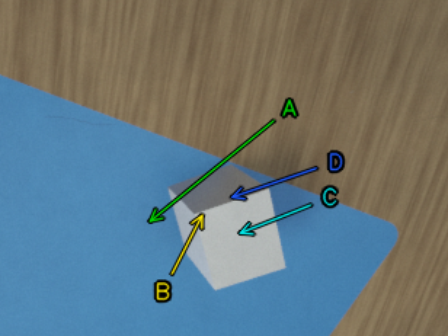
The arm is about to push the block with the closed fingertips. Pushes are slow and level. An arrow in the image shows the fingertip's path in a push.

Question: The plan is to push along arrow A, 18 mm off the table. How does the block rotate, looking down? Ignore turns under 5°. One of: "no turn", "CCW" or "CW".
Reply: CCW
